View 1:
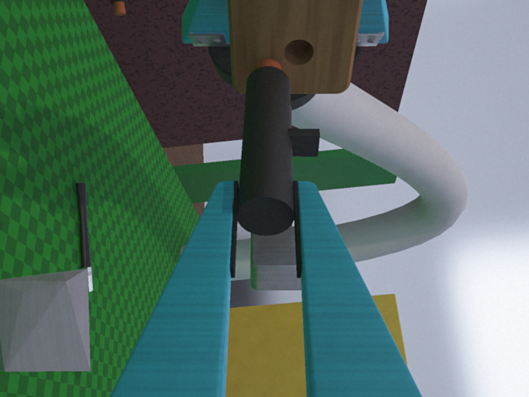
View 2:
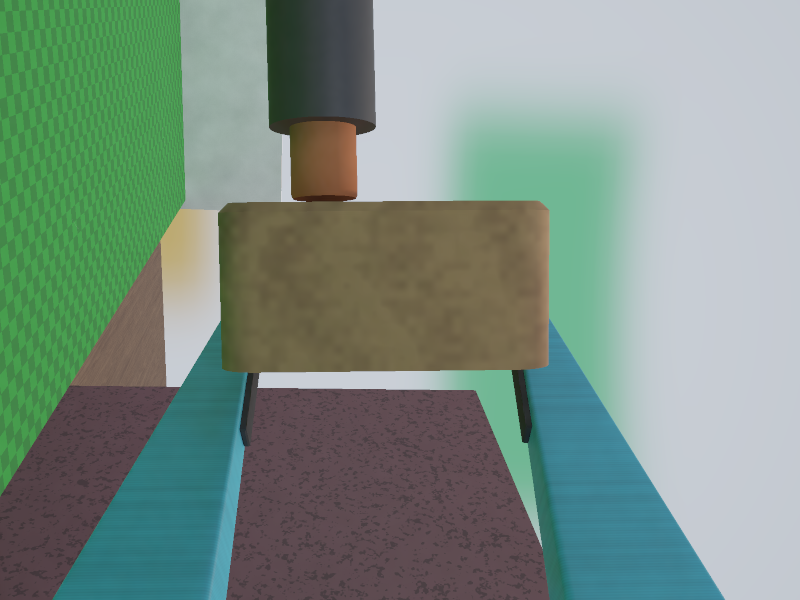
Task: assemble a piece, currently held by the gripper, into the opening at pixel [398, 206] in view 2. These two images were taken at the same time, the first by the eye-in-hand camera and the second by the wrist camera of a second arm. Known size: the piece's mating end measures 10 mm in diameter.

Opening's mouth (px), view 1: (298, 52)
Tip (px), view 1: (268, 69)
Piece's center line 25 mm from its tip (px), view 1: (267, 108)
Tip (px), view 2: (324, 198)
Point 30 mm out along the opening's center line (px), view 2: (396, 13)
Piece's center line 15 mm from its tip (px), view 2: (322, 99)
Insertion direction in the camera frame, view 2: [0.01, 1.00, 0.08]
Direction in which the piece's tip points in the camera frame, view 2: [0.02, 1.00, 0.02]
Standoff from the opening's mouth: 1.0 mm
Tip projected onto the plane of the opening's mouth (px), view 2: (324, 205)
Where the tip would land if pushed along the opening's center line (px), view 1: (268, 67)

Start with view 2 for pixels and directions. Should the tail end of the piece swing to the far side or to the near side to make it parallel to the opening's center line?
Near side

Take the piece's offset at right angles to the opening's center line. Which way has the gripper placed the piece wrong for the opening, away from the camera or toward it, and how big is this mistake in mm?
Toward the camera, 6.4 mm.

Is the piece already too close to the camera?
Yes

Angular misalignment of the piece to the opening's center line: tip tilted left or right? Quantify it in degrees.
Right, 1°

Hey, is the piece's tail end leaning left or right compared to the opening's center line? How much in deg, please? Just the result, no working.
Left, 1°

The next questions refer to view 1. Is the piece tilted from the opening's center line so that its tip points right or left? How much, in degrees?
Right, 1°
